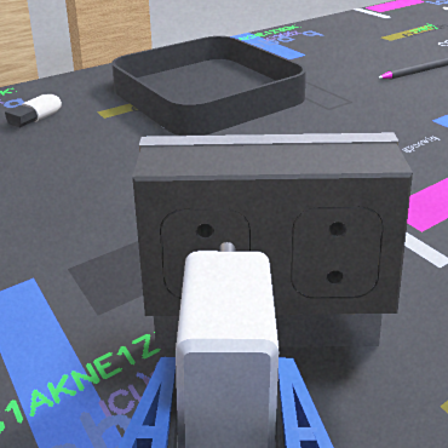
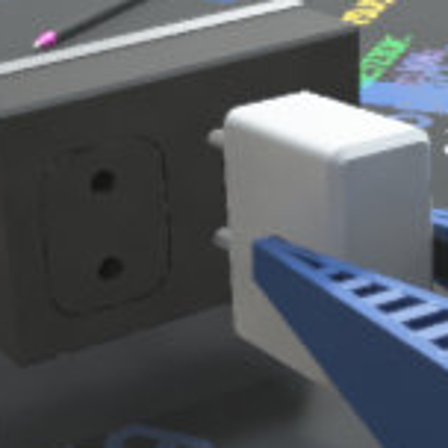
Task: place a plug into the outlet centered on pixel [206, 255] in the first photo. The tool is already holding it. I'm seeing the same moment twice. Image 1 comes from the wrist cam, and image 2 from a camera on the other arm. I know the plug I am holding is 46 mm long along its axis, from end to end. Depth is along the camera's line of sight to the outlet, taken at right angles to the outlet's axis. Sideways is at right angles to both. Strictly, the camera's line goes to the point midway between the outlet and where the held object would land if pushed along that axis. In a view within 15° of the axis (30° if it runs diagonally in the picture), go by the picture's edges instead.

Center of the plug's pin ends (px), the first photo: (226, 278)
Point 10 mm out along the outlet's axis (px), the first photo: (204, 276)
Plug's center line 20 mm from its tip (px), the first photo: (226, 333)
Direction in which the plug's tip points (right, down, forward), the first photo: [0.00, -0.32, 0.95]
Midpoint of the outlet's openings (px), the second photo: (107, 227)
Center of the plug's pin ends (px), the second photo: (218, 190)
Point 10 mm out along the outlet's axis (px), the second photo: (132, 243)
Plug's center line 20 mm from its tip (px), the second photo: (286, 220)
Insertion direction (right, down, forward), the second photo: [-0.38, -0.21, 0.90]
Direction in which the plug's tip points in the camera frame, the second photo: [-0.38, -0.16, 0.91]
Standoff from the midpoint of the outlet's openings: 30.3 mm
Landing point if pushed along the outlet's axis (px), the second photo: (132, 144)
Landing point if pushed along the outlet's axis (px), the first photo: (227, 213)

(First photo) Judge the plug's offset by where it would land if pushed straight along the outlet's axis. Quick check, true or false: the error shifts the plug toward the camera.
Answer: True

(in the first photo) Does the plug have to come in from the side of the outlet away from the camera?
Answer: No

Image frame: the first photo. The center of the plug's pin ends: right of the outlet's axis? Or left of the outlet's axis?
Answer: Right

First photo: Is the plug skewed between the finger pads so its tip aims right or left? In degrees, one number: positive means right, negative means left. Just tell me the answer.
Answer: 0

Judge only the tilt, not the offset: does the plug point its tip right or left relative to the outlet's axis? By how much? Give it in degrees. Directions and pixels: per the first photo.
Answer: 0 degrees

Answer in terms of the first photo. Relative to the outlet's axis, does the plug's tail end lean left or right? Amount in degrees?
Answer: 0 degrees

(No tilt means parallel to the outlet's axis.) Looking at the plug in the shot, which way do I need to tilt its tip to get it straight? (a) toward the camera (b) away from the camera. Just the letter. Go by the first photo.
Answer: a

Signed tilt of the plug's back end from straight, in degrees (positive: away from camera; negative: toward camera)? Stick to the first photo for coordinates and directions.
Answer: -3°

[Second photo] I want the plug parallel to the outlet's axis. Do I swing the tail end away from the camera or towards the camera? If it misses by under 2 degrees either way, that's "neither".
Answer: neither

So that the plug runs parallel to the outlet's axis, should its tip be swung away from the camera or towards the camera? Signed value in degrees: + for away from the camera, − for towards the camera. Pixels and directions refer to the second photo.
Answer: -1
